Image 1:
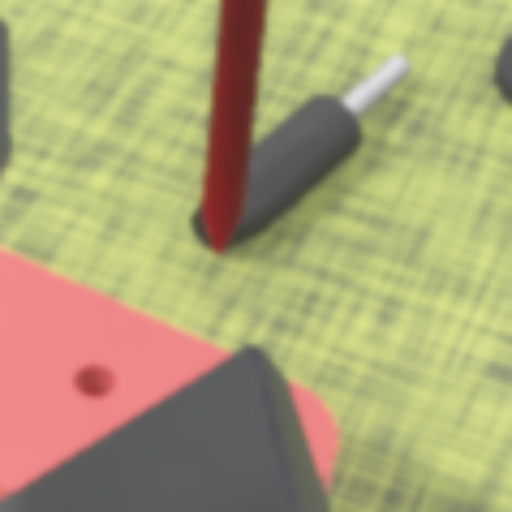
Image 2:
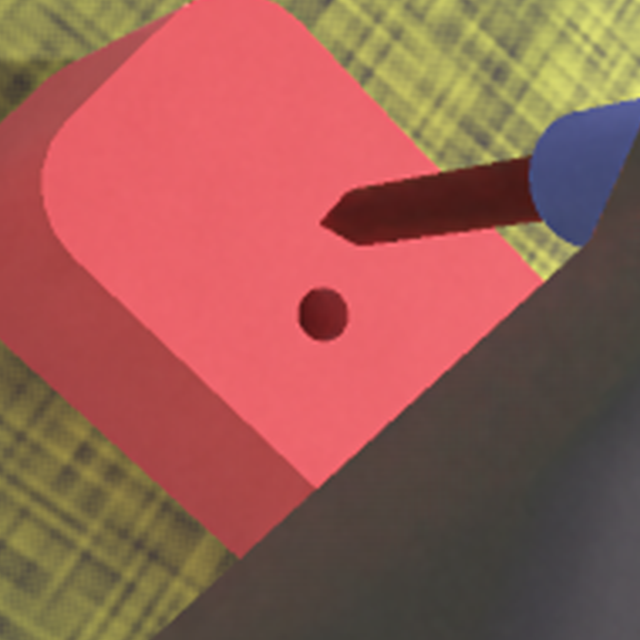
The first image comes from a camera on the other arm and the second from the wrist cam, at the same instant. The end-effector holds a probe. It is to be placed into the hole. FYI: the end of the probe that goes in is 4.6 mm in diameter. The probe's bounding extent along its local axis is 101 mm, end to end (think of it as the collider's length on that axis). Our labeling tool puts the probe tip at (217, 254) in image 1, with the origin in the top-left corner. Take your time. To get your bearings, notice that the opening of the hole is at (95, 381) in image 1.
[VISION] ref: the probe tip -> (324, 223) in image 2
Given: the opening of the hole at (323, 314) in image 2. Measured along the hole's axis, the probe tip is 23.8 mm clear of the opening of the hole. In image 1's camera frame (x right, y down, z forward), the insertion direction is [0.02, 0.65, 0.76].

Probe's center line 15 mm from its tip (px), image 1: (229, 143)
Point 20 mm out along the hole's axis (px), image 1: (100, 261)
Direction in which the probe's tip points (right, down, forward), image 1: [0.02, 0.69, 0.72]
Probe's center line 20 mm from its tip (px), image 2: (444, 203)
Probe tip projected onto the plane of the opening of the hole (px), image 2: (203, 257)
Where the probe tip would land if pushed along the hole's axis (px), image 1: (200, 399)
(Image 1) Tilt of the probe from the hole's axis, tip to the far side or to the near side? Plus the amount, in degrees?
3 degrees to the near side
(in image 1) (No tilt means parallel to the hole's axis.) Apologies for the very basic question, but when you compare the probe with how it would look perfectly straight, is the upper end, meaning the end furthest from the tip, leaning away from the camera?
Yes
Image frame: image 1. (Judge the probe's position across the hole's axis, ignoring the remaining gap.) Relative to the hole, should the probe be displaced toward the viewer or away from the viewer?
Away from the viewer
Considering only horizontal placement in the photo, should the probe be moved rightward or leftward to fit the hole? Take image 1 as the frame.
It should be moved leftward.
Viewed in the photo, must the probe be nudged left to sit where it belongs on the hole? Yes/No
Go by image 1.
Yes
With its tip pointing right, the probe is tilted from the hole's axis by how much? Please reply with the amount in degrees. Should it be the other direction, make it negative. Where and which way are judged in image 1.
0
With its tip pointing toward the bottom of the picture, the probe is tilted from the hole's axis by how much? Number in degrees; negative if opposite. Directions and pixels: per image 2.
-3
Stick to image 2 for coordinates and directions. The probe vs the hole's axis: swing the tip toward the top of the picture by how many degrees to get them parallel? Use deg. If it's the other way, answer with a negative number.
-3
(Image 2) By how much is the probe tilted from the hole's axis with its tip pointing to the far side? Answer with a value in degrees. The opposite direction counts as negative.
1
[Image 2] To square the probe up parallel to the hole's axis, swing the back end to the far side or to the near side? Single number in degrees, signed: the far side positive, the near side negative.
1
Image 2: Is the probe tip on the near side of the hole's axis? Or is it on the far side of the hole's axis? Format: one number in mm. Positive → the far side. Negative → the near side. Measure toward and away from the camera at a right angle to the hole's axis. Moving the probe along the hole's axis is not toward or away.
-10
